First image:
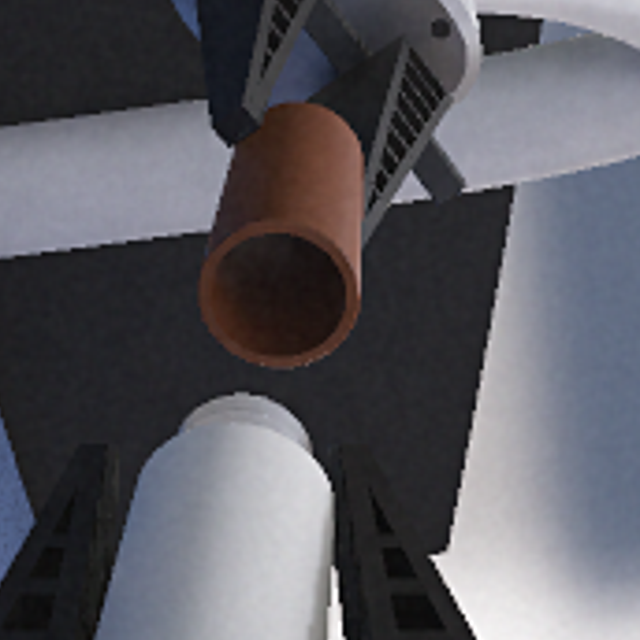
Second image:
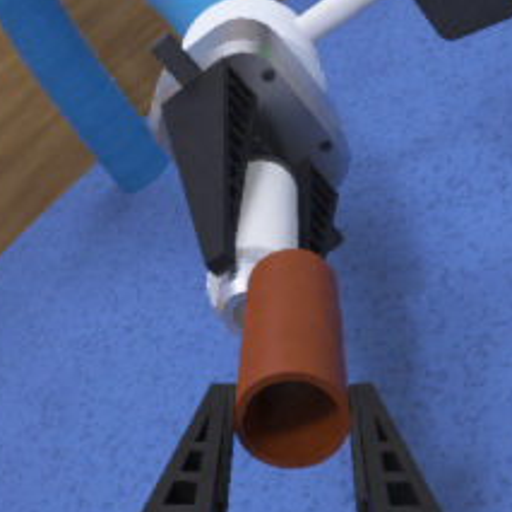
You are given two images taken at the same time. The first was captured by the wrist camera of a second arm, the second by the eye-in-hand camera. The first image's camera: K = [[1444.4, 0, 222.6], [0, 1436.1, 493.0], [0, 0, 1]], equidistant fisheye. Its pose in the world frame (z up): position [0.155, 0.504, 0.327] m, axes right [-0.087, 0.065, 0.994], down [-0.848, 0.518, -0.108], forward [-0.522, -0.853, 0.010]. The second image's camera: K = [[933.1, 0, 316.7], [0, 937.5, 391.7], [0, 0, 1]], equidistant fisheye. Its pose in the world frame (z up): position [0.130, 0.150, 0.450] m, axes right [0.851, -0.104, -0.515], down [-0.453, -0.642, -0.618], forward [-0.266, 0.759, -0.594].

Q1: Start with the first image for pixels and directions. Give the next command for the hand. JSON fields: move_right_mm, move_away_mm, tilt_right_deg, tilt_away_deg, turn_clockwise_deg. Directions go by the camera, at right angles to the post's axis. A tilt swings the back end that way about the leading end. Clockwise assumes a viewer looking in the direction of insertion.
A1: {"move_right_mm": -1.3, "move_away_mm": 16.2, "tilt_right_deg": 0, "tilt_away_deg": 0, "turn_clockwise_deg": 0}
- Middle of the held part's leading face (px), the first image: (277, 296)
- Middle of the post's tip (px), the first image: (245, 440)
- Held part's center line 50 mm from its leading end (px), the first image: (296, 172)
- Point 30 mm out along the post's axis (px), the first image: (261, 340)
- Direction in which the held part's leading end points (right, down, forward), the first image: [-0.09, 0.53, -0.84]
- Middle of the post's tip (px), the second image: (249, 315)
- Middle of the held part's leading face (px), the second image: (292, 290)
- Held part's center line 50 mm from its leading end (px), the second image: (292, 408)
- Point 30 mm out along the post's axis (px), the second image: (244, 378)
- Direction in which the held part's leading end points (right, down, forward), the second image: [-0.02, -0.54, 0.84]
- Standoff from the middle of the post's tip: 10.9 mm
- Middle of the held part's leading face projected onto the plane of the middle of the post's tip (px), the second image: (292, 270)
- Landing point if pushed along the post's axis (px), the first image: (272, 331)
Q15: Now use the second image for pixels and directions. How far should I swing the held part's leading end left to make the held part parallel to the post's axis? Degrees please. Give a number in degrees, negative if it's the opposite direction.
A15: 0
